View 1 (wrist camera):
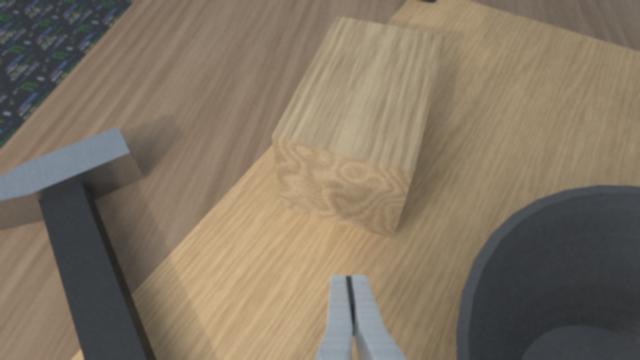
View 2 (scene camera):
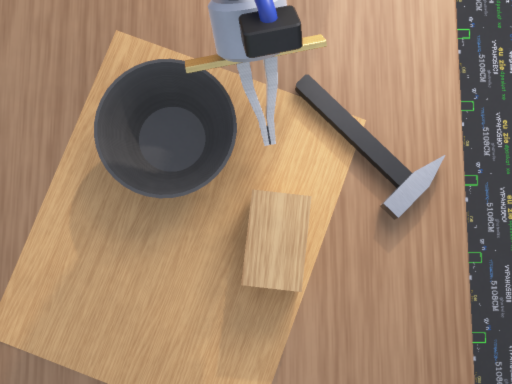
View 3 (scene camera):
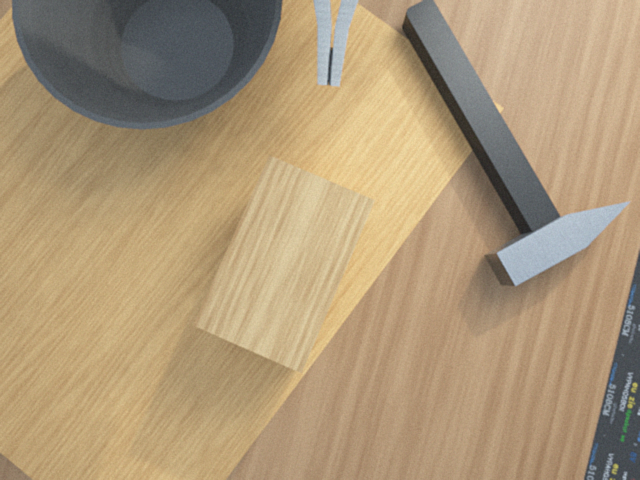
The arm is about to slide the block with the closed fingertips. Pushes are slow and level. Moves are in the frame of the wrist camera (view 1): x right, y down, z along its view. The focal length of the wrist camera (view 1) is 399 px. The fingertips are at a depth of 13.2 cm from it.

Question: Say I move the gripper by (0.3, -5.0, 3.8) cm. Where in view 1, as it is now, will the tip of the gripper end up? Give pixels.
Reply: (348, 147)

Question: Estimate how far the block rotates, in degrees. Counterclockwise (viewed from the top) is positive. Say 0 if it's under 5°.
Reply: 0

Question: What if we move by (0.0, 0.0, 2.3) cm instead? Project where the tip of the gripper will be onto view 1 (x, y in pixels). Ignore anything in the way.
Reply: (343, 273)

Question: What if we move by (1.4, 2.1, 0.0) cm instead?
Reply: (390, 354)

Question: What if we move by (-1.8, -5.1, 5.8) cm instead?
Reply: (301, 149)

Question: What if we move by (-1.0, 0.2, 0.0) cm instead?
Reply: (317, 296)
